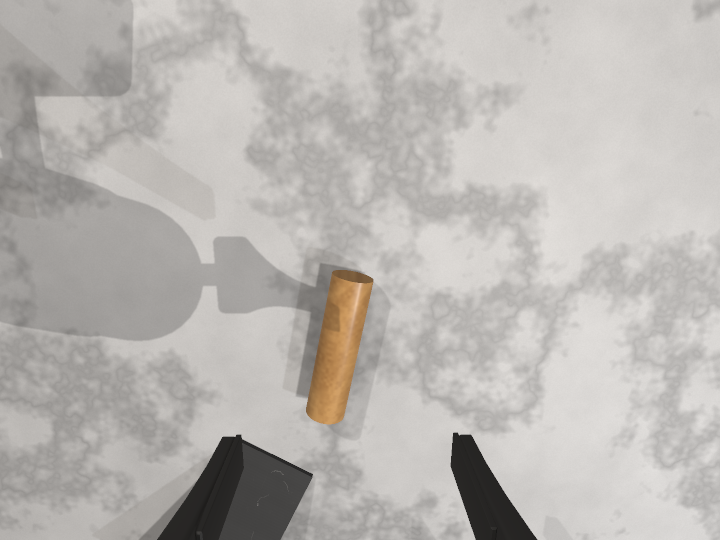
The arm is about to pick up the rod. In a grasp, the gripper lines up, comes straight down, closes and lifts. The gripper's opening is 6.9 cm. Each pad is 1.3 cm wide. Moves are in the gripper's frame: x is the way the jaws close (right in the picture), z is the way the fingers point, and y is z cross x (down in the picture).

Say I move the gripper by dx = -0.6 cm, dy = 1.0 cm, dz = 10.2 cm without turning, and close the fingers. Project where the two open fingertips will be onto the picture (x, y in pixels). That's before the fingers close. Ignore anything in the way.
[278, 346] and [396, 345]

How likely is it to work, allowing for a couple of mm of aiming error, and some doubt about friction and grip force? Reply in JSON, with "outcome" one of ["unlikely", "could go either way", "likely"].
{"outcome": "likely"}
